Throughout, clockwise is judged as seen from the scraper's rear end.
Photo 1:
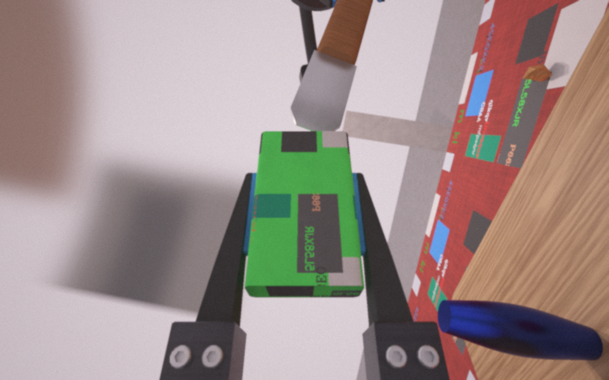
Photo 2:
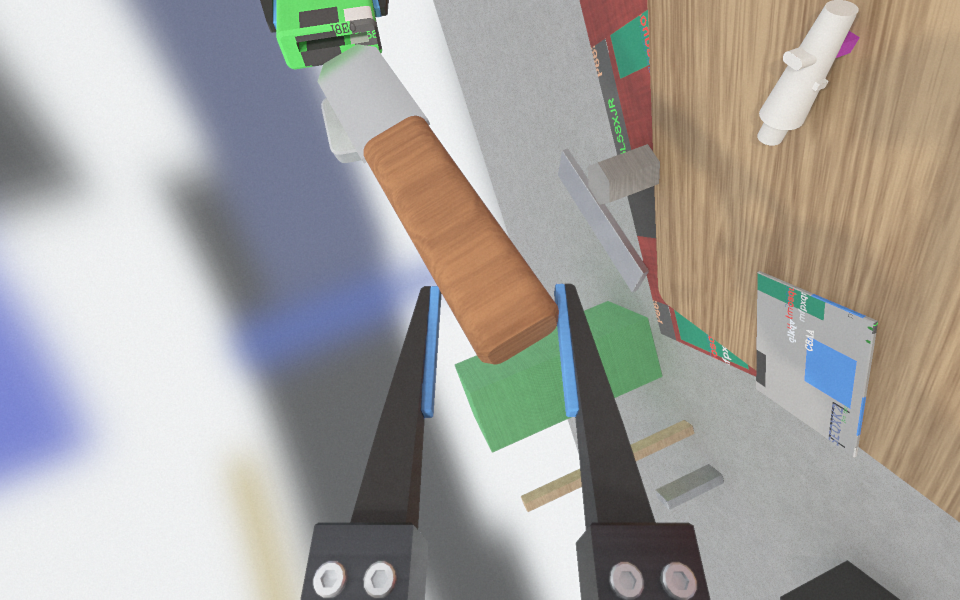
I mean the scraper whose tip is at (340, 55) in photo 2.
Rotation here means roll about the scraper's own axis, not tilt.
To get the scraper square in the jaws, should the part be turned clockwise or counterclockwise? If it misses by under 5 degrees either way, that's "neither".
clockwise

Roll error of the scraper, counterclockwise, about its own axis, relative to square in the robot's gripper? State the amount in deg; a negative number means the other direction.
13

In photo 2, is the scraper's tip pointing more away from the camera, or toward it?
away

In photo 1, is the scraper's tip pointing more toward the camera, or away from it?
toward
